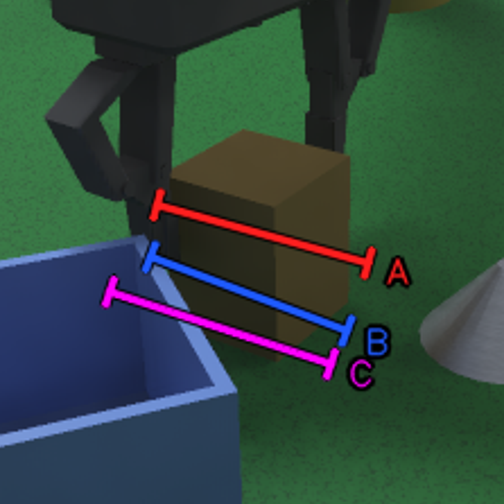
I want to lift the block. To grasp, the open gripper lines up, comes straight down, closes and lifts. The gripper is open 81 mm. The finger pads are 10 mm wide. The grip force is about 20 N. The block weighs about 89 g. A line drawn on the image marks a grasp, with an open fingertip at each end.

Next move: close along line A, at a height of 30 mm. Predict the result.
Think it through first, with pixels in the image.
Open fingertips: (157, 205) and (368, 263)
Way in: clear.
The fingers overlap it by 25 mm from their tips.
Width at the pads: 41 mm
Once gripped, the pads press on it head-on.
Weight: about 89 g
Center of mass: (259, 241), 1 mm horizontally from the middle of where it's gripped
The pads can hold that.
Answer: It's held firmly, and lifts cleanly.
